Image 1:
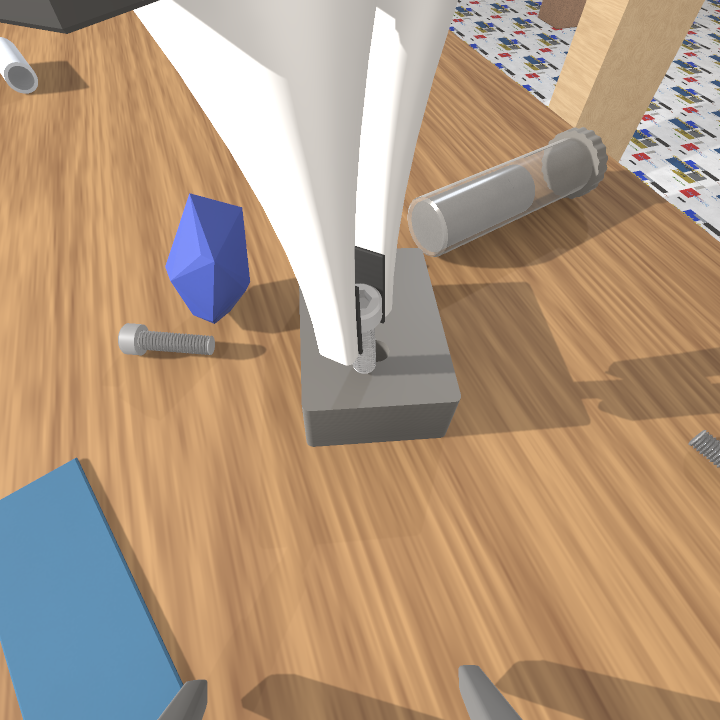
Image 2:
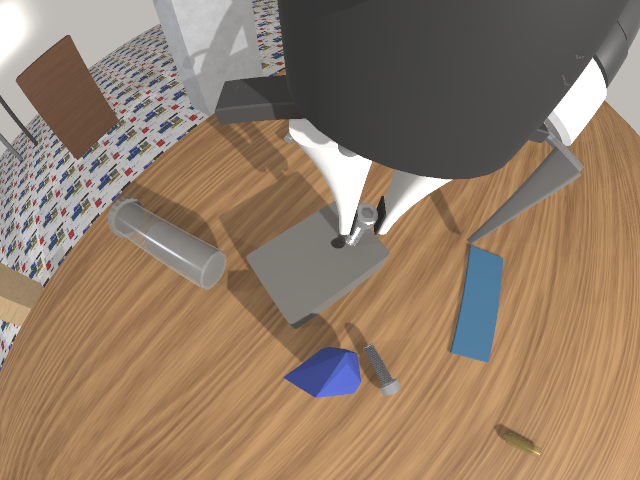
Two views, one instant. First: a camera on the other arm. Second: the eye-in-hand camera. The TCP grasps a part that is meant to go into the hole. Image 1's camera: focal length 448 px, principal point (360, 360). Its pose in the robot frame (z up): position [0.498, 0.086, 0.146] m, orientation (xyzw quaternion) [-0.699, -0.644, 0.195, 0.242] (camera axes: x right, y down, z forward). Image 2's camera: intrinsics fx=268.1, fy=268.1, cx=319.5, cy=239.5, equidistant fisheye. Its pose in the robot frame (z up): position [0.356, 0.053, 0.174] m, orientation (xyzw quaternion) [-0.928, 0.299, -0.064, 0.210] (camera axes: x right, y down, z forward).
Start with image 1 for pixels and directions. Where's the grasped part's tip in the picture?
(364, 363)
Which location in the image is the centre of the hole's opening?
(375, 350)
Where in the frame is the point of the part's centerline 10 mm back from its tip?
(363, 348)
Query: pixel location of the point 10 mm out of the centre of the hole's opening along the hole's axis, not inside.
(377, 332)
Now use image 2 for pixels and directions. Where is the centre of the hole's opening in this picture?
(338, 241)
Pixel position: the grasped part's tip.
(351, 240)
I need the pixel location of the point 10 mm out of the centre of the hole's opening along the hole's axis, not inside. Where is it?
(339, 234)
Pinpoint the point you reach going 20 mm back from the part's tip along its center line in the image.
(359, 225)
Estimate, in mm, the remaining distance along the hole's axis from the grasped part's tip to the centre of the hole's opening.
2.0 mm
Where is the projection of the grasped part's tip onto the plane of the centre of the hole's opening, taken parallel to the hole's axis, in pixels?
(351, 241)
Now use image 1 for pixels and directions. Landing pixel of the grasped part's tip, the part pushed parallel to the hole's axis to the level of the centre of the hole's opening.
(364, 367)
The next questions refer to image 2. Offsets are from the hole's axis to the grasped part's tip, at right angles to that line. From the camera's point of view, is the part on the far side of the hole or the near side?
The far side
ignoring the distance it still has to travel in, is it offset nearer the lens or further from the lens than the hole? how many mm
further from the lens, 1.7 mm
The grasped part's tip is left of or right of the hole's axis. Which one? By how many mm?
8.0 mm right
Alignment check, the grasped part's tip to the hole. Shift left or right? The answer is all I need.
Left
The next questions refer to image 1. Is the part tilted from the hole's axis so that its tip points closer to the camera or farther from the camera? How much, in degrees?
6° farther
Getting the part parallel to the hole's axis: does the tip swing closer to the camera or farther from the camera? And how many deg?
6° closer
